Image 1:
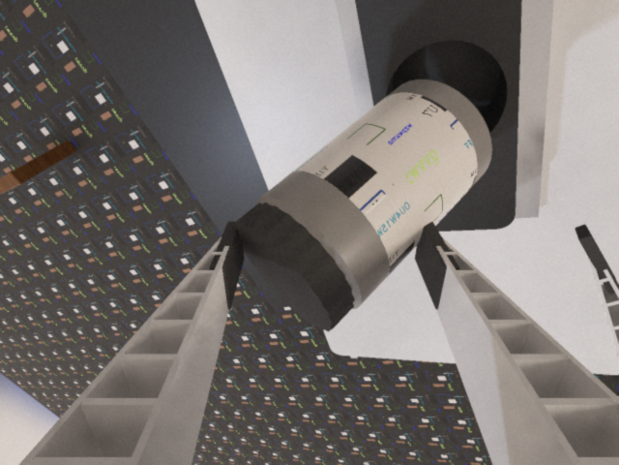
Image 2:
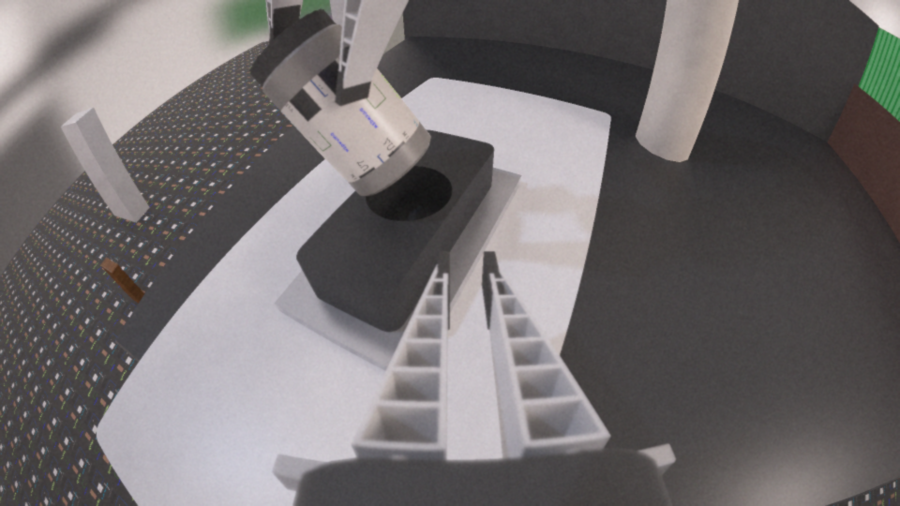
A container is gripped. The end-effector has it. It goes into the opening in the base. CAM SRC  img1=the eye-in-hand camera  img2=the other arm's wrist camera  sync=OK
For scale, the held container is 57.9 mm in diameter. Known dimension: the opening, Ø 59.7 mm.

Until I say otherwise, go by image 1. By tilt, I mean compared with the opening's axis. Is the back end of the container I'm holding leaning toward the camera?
No.

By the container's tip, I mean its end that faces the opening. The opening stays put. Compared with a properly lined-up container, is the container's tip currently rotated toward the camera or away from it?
The tip is rotated 13° toward the camera.
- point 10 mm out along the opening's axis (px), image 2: (407, 179)

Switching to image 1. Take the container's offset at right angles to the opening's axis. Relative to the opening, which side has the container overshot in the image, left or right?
Left

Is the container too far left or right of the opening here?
left
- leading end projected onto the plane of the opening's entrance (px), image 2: (399, 195)
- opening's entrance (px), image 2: (408, 190)
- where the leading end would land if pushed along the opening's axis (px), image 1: (437, 115)

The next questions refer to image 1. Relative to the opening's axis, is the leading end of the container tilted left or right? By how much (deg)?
32 deg right

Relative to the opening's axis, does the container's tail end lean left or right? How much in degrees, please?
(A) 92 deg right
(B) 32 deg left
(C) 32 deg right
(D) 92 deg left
B
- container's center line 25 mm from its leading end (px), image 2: (369, 135)
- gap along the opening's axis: 24.7 mm
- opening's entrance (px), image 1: (443, 102)
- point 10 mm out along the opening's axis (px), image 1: (442, 109)
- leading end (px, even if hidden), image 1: (436, 134)
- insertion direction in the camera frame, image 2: [0.02, 0.65, 0.76]
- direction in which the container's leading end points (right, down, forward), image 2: [0.56, 0.63, 0.54]
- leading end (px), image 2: (395, 165)
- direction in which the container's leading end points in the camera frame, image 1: [0.70, -0.62, 0.36]
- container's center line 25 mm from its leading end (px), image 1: (404, 163)

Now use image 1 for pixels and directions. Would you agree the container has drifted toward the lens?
No

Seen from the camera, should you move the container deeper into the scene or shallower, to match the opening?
Shallower
